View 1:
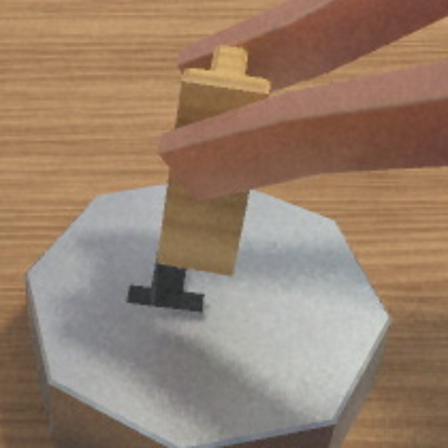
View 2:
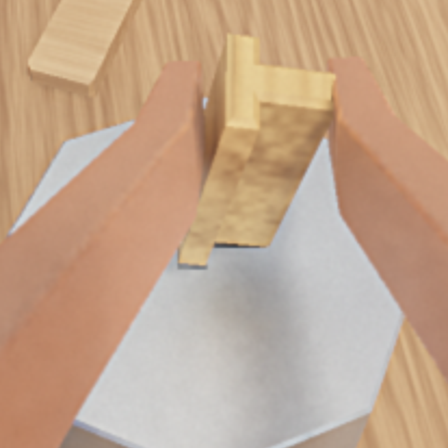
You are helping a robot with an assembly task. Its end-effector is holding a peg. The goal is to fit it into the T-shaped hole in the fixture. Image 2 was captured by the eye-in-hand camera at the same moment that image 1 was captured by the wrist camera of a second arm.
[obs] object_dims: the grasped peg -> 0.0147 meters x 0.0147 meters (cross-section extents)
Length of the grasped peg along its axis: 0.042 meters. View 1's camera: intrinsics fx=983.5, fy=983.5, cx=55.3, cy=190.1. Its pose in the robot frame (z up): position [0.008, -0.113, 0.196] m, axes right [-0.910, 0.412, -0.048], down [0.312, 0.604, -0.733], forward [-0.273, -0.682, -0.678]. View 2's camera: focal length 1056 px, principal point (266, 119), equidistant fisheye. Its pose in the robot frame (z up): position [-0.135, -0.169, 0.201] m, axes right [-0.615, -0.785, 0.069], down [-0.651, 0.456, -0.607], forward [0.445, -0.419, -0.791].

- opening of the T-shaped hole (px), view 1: (168, 279)
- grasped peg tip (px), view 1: (197, 250)
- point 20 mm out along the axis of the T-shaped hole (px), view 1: (171, 209)
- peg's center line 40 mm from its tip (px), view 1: (227, 71)
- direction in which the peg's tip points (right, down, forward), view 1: [-0.05, 0.82, 0.57]
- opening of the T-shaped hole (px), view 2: (222, 231)
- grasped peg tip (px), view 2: (223, 229)
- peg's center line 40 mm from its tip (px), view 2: (280, 88)
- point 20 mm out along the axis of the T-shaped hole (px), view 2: (226, 164)
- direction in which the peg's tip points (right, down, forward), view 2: [-0.22, 0.54, 0.81]
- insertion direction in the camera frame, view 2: [-0.07, 0.61, 0.79]
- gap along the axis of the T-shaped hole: 9.7 mm
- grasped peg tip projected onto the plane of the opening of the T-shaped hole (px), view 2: (221, 258)
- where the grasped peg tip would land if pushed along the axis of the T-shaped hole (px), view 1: (195, 283)

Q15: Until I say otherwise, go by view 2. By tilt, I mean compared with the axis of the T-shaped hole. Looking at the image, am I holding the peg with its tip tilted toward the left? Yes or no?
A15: Yes

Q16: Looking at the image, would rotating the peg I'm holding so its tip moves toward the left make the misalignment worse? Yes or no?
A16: Yes

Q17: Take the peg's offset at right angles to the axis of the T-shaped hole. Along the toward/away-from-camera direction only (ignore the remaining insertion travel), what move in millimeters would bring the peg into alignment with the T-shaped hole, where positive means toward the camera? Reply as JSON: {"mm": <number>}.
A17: {"mm": -5.5}

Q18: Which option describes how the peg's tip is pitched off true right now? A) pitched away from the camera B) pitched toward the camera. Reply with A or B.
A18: A

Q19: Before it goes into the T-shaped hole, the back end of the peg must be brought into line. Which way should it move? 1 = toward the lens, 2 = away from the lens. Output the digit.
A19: 2

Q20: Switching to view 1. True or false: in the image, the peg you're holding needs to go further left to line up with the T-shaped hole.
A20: True
